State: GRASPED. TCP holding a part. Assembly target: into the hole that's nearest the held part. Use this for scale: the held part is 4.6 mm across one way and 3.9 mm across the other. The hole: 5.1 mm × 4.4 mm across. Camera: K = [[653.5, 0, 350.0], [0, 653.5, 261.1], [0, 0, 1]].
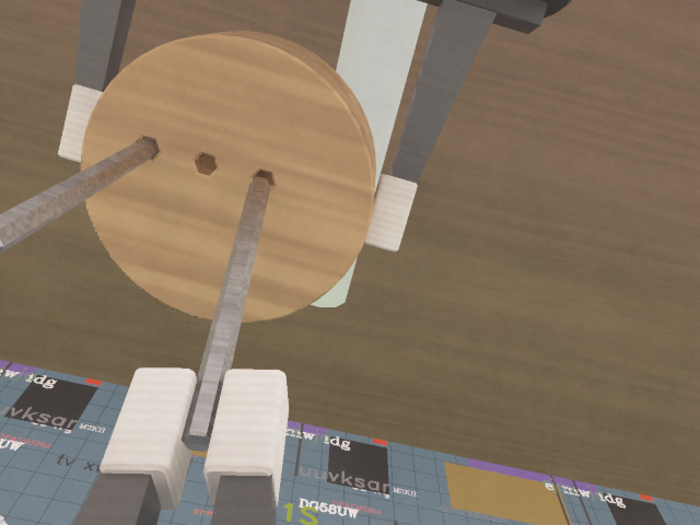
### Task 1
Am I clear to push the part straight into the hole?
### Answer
No. Swing the part's rear end 16.8 degrees toward the top of the picture, pivoting on its tip. Roll it 5.0 degrees clockwise, as seen from its rear end. Then push it straight in.
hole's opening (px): (262, 181)
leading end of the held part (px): (260, 184)
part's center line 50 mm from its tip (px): (218, 355)
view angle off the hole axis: 17.9 degrees
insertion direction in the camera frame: [0.06, -0.36, 0.93]
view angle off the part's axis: 32.5 degrees
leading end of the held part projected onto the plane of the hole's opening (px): (263, 181)
